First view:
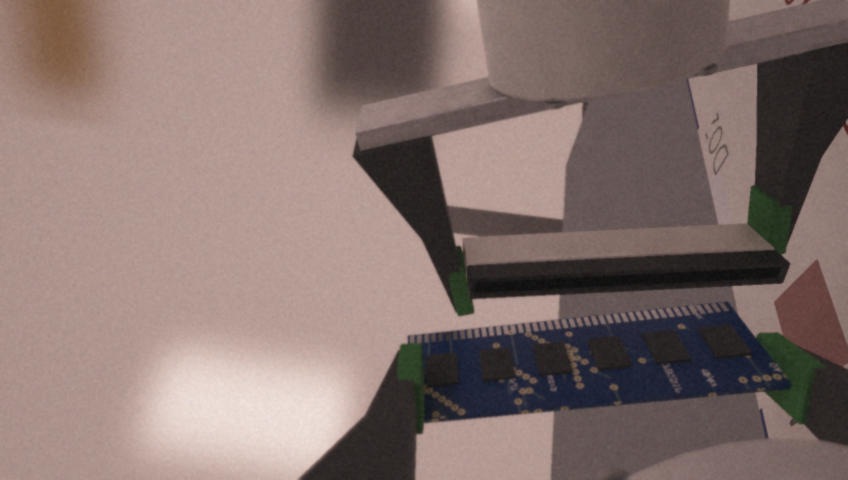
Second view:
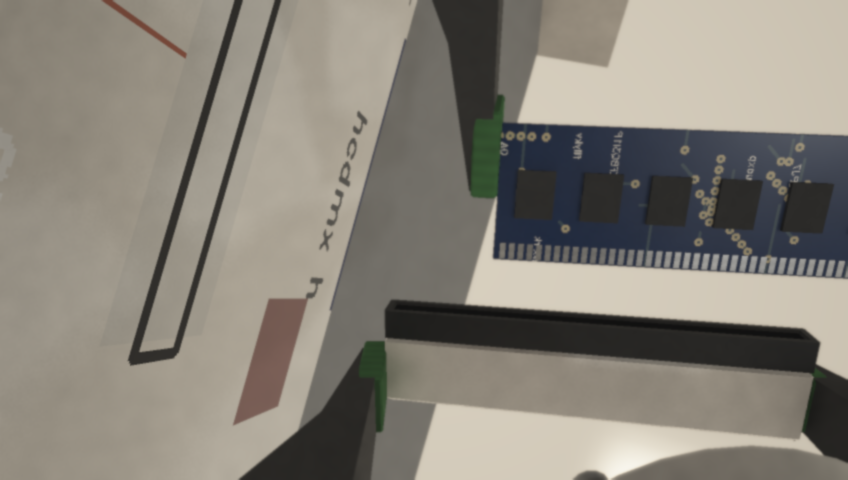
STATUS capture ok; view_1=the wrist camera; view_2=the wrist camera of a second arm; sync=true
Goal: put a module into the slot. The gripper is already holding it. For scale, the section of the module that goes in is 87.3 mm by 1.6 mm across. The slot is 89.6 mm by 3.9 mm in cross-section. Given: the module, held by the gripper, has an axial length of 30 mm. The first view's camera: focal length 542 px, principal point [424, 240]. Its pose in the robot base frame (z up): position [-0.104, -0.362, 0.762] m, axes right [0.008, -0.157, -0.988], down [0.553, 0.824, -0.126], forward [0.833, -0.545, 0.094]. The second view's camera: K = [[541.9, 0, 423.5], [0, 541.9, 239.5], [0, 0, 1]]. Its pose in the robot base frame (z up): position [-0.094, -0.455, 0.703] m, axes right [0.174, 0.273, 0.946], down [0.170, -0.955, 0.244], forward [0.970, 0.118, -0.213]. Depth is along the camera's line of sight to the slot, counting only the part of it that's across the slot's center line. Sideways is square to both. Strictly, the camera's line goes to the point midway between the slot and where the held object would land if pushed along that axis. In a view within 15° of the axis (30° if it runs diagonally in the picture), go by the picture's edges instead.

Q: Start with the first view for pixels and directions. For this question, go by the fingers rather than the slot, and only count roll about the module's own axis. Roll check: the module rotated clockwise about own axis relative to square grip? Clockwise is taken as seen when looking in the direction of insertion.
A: no
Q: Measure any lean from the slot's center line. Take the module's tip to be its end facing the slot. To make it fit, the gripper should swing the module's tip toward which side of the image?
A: Left
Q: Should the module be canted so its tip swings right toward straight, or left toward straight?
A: Left
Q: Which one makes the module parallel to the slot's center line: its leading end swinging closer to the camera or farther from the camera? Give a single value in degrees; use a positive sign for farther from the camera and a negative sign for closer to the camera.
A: -0.9
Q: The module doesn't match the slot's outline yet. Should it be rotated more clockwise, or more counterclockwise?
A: It should be rotated more clockwise.
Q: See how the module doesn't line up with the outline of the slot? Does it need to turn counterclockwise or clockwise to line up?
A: clockwise
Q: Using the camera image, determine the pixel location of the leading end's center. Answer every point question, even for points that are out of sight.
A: [564, 320]
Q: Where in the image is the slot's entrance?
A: [628, 281]
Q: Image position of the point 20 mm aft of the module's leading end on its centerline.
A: [582, 373]
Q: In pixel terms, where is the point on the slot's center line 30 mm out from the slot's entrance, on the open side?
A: [671, 352]
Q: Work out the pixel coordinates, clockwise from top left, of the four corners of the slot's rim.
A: [476, 283], [782, 268], [778, 278], [475, 294]
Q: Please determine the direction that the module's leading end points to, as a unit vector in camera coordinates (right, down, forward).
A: [0.00, -0.52, 0.85]
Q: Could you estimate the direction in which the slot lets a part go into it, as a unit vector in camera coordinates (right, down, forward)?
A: [-0.03, -0.52, 0.85]
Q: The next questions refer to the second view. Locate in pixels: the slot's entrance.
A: [586, 319]
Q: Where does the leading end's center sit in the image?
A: [691, 269]
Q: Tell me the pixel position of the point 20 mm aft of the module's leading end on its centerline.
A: [707, 179]
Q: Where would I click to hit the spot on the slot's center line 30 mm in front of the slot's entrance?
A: [598, 189]
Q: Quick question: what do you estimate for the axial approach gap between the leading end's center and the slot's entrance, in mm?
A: 12.3
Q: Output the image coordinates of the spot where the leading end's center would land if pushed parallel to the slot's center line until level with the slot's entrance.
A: [684, 320]
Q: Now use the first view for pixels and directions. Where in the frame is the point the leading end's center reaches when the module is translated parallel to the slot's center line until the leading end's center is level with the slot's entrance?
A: [553, 293]
